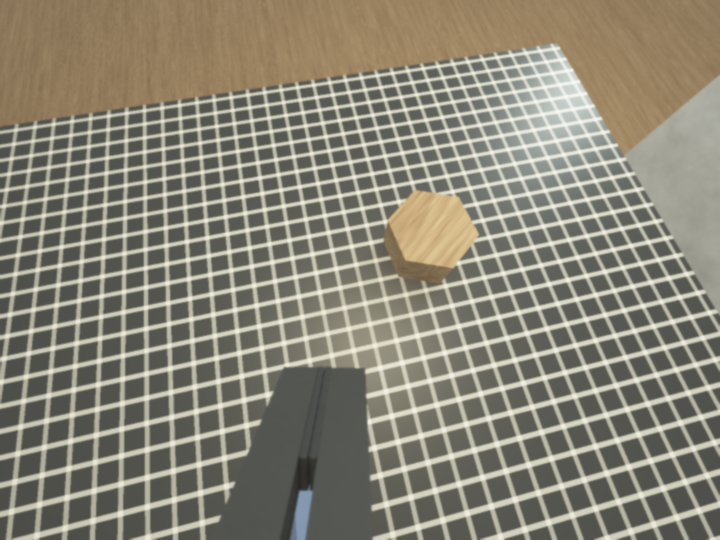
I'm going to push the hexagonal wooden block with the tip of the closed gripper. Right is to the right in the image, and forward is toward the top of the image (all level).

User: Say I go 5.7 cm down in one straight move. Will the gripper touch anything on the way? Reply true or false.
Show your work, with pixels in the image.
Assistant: Path of the gripper's tip: (324, 379) to (334, 380)
Height above the table: 10.7 cm to 5.0 cm
Nothing is in the way.
Answer: false
